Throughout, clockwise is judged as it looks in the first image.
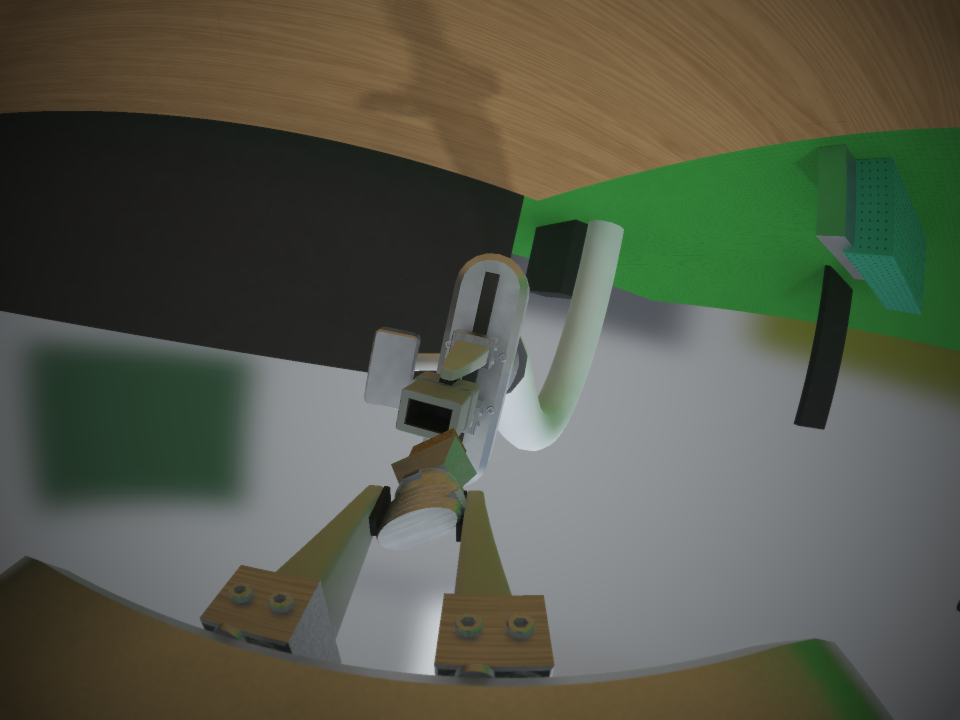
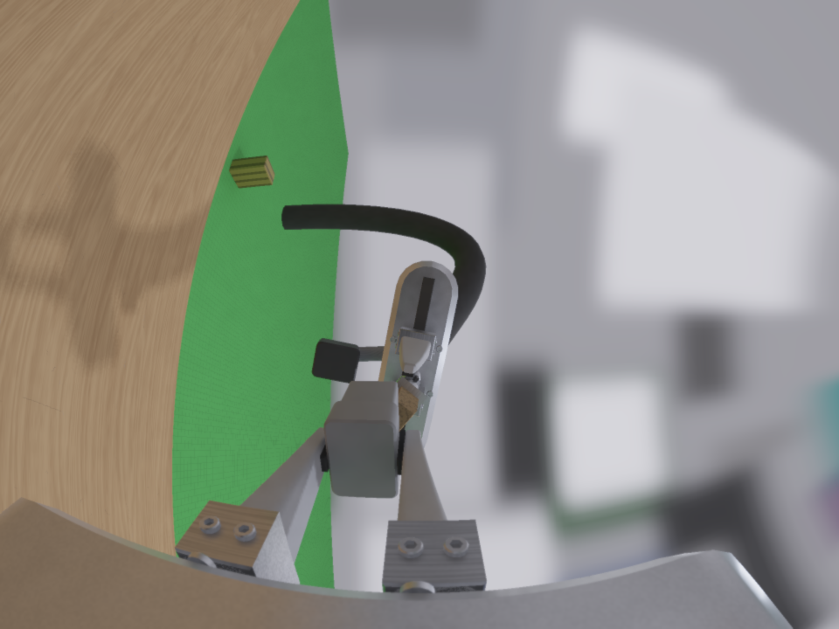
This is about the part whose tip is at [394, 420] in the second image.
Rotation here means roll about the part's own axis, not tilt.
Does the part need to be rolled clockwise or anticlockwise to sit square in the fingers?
clockwise
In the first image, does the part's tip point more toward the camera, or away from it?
away
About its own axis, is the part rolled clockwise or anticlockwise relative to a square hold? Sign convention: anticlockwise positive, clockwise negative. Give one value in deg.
27.8
